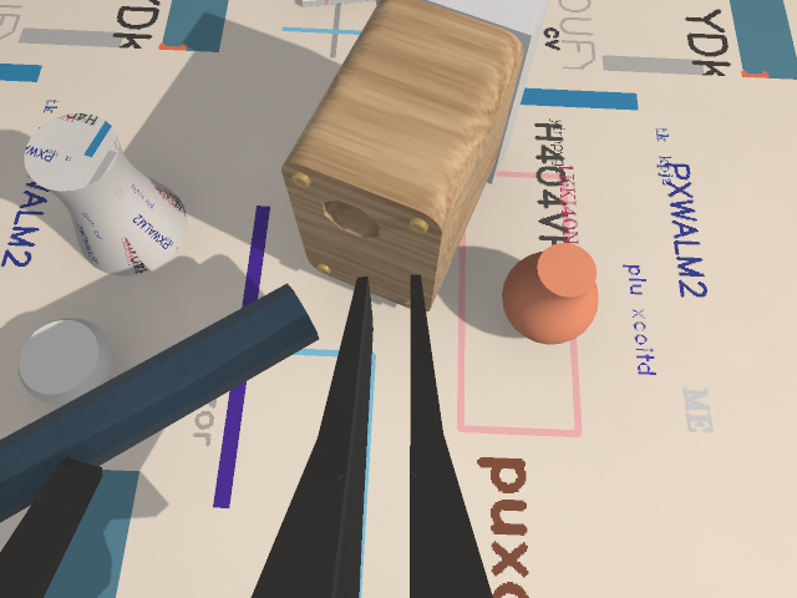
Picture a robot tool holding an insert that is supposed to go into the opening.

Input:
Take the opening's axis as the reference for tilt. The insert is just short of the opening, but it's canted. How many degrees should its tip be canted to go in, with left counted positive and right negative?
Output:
+33°

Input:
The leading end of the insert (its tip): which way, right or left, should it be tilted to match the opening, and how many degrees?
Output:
Left, 33°
